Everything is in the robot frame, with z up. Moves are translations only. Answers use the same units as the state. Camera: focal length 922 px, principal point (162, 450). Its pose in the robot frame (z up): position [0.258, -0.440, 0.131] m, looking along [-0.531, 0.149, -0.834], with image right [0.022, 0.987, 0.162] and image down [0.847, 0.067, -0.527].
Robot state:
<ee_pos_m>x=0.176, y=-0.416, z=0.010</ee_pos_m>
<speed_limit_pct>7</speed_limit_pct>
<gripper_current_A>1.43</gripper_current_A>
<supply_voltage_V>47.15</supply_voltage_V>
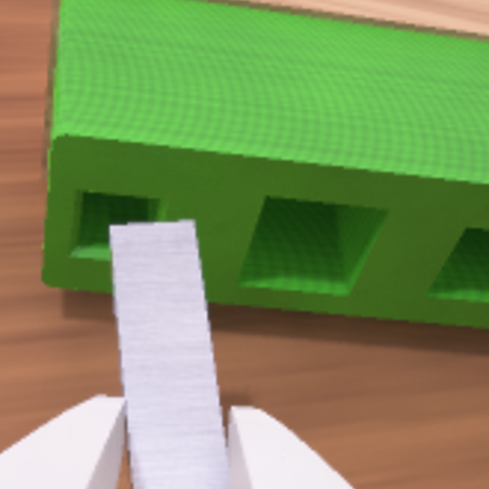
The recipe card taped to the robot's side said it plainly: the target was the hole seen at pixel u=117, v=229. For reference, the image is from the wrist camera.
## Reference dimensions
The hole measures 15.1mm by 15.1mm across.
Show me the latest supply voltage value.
47.15 V

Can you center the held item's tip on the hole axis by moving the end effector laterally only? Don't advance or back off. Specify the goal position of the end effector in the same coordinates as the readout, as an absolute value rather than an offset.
x=0.176, y=-0.420, z=-0.007
